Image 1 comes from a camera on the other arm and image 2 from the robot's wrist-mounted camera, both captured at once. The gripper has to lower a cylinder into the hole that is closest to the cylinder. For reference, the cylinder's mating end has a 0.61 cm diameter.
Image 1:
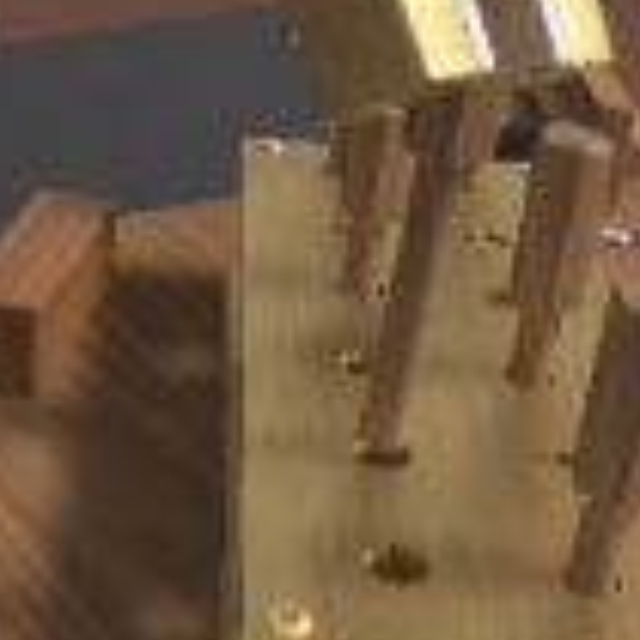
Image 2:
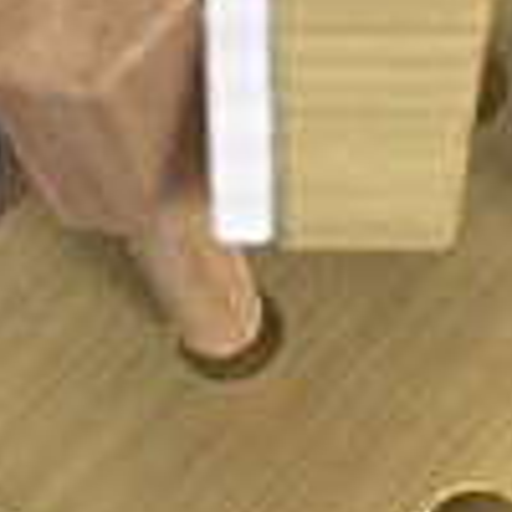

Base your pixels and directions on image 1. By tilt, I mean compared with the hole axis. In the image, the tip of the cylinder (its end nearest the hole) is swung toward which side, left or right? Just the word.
left
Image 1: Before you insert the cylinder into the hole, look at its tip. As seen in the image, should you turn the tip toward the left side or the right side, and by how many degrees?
The right side, 3 degrees
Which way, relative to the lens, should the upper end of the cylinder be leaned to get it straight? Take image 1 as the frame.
Away from the lens
